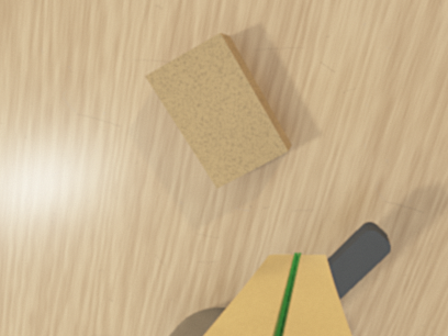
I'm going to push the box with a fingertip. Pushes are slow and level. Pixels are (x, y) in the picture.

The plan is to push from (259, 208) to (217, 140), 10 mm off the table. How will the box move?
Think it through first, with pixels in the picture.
In the picture, it goes mostly up.
The center of mass is at (223, 113).
The push's line passes left of the center of mass.
Pushing up, left of the center of mass, turns it clockwise.
Answer: It slides, and turns clockwise by about 20° (seen from above).
